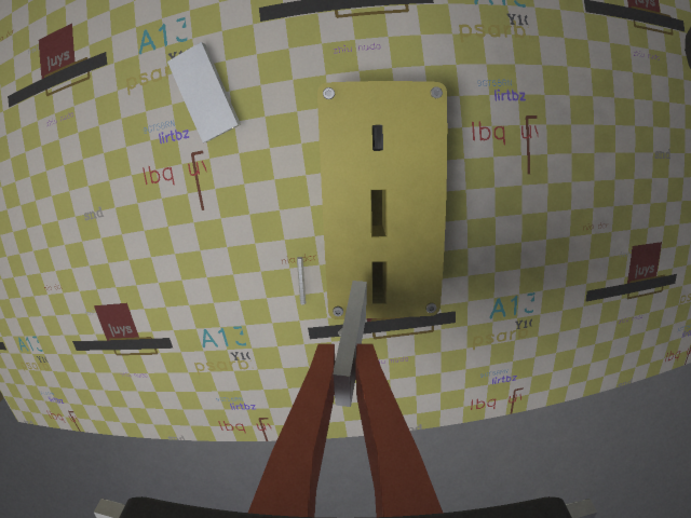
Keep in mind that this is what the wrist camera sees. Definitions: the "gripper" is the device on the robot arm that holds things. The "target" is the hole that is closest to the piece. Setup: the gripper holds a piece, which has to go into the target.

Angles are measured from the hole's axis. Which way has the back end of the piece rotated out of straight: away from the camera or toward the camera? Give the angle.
Away from the camera, 17°

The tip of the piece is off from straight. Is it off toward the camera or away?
toward

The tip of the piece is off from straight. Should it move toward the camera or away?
away

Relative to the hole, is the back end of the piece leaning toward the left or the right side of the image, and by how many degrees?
Toward the left side, 11 degrees

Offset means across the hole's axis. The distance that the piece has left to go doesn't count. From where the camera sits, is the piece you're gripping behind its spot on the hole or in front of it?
Behind

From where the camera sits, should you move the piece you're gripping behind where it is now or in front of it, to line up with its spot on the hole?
In front

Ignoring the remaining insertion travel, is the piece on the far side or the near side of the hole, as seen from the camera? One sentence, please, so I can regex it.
It is on the far side.

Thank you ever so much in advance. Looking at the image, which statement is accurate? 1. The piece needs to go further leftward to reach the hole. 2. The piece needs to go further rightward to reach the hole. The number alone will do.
2

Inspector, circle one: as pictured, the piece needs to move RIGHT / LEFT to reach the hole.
Right
